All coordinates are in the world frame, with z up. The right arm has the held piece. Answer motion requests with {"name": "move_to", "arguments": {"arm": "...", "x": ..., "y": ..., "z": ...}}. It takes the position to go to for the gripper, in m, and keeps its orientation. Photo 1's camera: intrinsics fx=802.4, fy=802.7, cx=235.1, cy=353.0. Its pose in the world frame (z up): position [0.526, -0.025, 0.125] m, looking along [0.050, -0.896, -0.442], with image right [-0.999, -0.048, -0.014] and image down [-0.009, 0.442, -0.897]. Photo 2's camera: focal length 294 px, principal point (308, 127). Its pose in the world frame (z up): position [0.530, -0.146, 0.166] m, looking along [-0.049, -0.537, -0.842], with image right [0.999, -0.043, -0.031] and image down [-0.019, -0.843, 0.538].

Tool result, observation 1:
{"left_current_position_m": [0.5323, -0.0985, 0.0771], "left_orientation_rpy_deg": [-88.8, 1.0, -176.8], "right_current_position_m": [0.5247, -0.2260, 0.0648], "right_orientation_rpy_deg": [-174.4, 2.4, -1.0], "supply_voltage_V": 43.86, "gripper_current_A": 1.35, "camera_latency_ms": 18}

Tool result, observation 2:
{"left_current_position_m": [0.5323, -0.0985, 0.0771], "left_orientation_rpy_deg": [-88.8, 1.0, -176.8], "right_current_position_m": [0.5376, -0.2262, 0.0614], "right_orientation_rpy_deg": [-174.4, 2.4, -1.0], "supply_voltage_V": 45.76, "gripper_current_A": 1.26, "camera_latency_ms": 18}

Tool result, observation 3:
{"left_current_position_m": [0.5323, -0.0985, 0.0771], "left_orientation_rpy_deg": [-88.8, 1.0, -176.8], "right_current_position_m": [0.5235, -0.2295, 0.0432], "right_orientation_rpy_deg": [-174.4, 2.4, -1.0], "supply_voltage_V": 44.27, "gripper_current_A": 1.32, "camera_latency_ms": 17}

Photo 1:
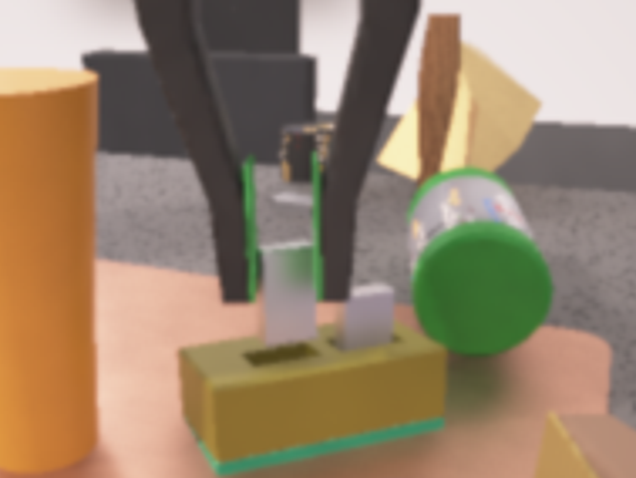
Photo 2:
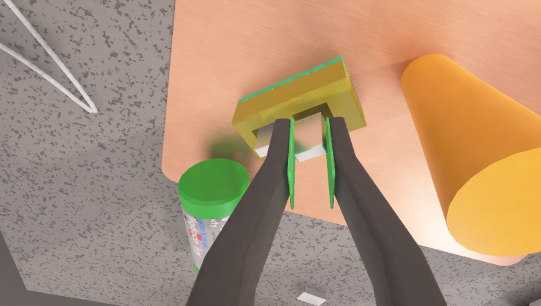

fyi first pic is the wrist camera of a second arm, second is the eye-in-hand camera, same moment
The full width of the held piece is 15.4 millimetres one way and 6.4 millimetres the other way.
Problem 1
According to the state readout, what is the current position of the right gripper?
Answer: [0.5235, -0.2295, 0.0432]

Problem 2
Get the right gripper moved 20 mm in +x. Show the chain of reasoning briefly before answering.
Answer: Now at [0.5235, -0.2295, 0.0432]
Move by [0.0200, 0.0000, 0.0000]
x: 0.5235 + 0.0200 = 0.5435
y: -0.2295 + 0.0000 = -0.2295
z: 0.0432 + 0.0000 = 0.0432
=> {"name": "move_to", "arguments": {"arm": "right", "x": 0.5435, "y": -0.2295, "z": 0.0432}}
